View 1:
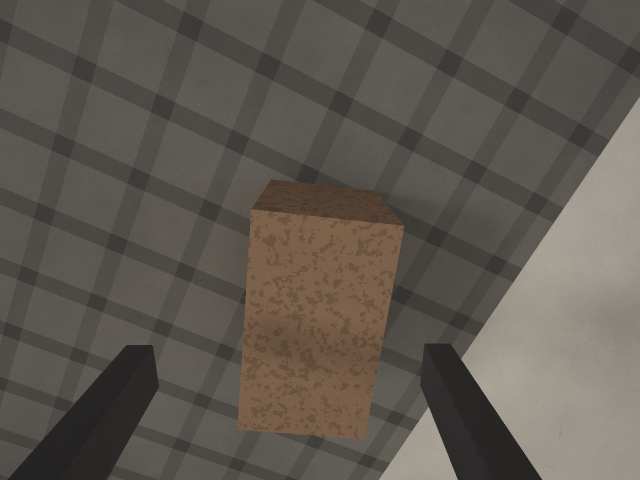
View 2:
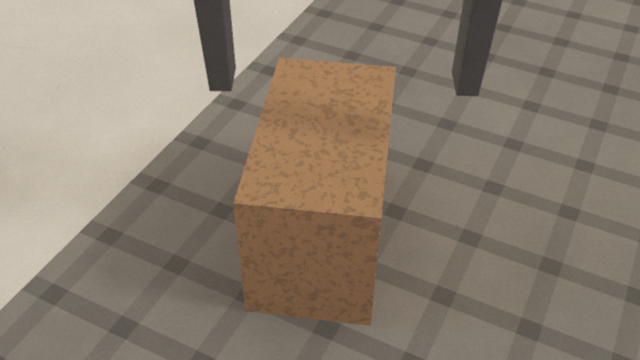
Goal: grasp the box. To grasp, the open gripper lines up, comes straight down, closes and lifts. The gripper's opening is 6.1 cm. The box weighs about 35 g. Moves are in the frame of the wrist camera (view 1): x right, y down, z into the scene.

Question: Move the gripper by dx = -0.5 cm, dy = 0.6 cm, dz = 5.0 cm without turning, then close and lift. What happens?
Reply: It's held firmly, and lifts cleanly.

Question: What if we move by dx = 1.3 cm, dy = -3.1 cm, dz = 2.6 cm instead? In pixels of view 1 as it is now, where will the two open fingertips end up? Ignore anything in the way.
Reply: (238, 232) and (443, 232)

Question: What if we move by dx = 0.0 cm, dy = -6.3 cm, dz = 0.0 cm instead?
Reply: (156, 90) and (422, 92)
